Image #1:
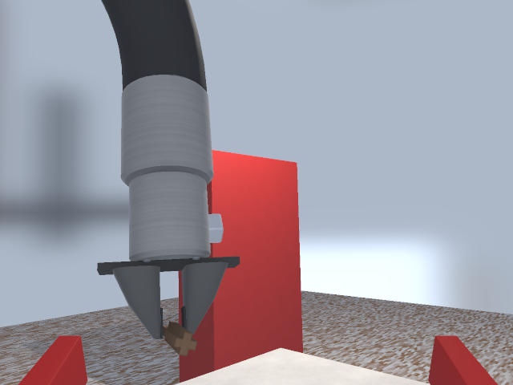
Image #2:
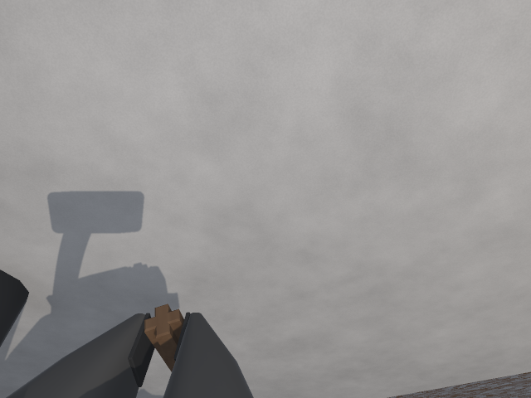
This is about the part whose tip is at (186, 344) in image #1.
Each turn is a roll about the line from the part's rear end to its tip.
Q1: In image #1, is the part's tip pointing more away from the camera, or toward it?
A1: Toward
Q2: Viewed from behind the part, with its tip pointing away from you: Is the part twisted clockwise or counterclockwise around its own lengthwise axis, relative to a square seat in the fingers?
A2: Counterclockwise
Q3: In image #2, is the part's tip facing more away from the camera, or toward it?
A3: Away
